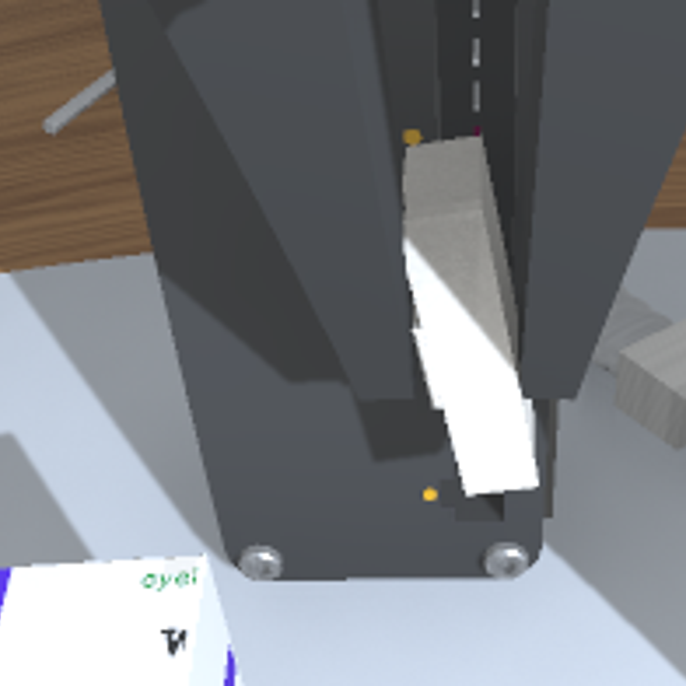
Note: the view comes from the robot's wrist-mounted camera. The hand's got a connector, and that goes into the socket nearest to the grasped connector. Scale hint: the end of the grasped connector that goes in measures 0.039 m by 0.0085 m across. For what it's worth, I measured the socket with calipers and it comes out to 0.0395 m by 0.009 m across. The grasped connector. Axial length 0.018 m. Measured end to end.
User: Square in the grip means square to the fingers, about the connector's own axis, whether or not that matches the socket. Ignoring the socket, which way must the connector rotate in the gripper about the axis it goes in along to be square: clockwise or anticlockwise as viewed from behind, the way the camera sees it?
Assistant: clockwise

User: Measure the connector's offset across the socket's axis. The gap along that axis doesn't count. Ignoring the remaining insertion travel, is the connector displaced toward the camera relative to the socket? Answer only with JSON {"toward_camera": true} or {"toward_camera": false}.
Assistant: {"toward_camera": false}

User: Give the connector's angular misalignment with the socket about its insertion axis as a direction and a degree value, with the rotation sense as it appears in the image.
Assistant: anticlockwise 9.7 deg

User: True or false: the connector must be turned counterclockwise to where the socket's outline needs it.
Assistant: False
